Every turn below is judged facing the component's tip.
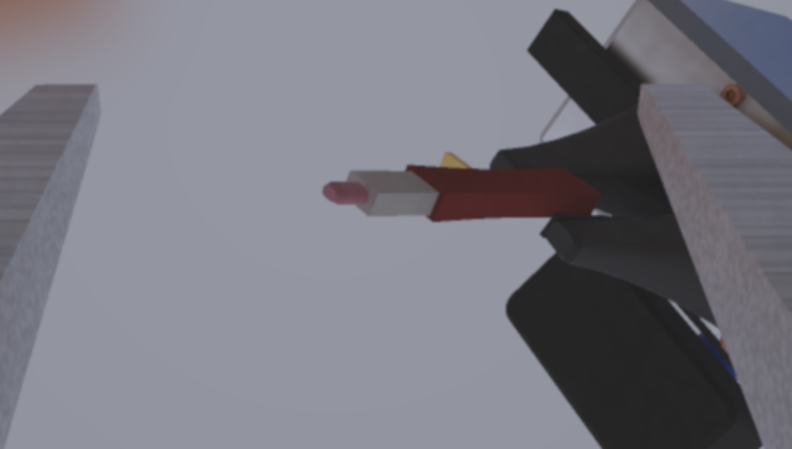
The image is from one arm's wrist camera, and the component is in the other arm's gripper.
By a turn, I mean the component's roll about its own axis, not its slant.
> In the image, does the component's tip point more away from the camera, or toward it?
toward
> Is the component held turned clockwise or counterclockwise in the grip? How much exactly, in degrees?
counterclockwise, 12.3°
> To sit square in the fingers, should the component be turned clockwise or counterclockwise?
clockwise
